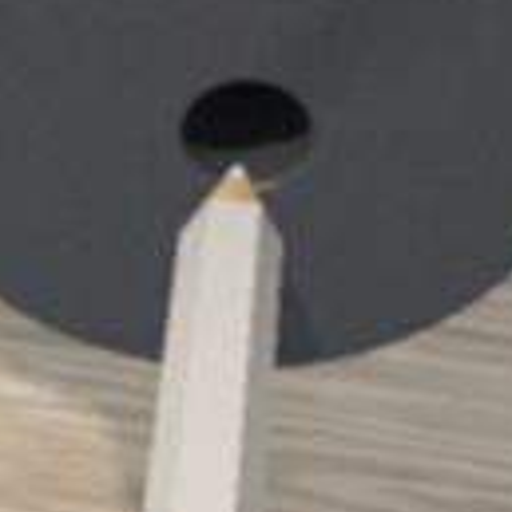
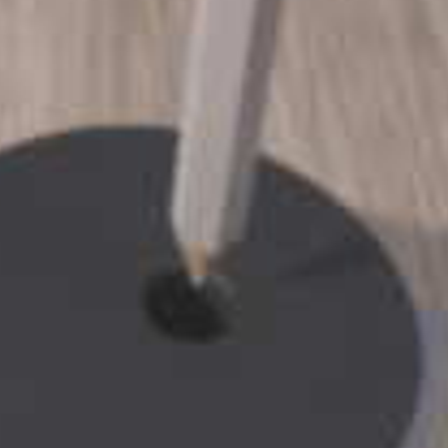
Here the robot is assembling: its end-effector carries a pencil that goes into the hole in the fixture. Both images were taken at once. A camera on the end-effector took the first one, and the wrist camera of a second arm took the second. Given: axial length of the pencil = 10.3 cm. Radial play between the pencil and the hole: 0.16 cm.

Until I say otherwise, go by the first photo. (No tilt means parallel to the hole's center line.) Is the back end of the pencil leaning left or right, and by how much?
Left, 2°

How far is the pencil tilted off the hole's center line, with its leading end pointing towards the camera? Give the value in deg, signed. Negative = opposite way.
-5

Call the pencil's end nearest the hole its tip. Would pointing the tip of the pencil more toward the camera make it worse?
No
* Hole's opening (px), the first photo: (247, 136)
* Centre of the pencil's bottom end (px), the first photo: (238, 171)
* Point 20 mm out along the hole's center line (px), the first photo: (243, 269)
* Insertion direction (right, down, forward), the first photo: [-0.01, -0.66, 0.75]
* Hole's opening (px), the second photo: (190, 303)
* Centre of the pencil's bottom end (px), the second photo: (199, 281)
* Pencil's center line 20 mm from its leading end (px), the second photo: (214, 178)
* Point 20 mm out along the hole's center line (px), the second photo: (216, 198)
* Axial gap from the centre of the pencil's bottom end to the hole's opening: 5.4 mm
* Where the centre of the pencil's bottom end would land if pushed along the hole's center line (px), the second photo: (192, 308)
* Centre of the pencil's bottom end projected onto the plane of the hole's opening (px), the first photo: (239, 136)

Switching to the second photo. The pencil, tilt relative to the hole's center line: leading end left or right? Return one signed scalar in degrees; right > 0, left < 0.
4

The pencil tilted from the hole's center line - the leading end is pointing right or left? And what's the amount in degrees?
4° right
